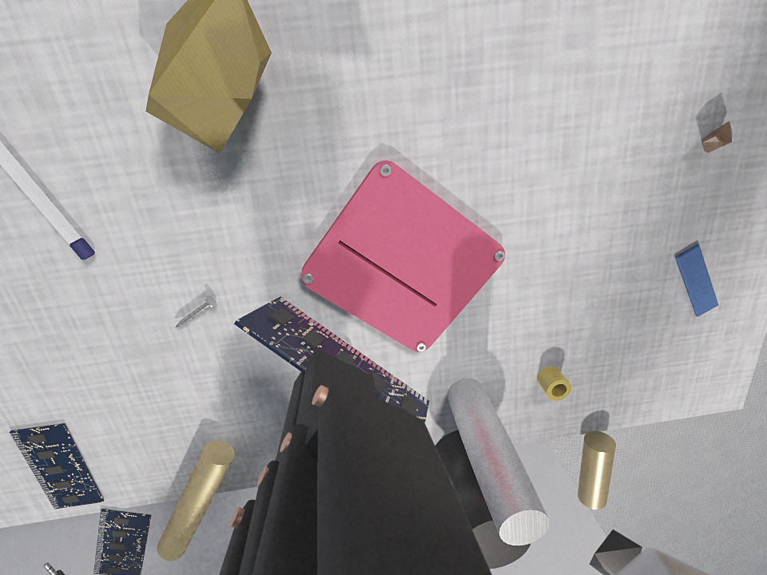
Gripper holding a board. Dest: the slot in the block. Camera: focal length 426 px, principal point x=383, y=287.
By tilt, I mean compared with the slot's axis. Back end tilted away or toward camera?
toward

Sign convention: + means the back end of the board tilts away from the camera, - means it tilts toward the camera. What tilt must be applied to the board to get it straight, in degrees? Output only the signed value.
+15

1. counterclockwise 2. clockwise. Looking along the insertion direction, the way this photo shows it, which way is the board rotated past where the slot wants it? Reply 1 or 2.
1

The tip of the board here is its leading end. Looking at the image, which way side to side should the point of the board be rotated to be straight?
Left

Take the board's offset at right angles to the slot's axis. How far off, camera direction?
9 mm too close to the camera.

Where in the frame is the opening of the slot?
x=389, y=275

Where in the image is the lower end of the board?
x=353, y=349

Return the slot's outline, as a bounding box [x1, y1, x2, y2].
[339, 241, 436, 306]

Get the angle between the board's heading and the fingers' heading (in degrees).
18 deg

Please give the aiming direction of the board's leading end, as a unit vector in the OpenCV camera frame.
[0.19, -0.21, 0.96]

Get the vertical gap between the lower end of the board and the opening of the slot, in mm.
87 mm

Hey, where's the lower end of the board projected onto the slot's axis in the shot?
x=414, y=356

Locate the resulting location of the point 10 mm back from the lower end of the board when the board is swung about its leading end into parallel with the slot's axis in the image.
x=354, y=363

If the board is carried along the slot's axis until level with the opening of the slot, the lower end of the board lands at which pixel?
x=347, y=269

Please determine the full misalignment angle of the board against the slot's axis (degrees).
21 deg

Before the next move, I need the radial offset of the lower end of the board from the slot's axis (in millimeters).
25 mm
